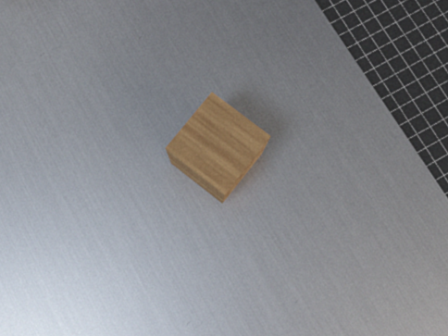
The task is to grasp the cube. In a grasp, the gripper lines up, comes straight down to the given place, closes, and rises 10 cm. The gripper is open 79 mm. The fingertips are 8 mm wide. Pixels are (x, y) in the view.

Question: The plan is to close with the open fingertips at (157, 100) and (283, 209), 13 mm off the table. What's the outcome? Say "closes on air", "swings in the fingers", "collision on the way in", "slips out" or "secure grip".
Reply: secure grip
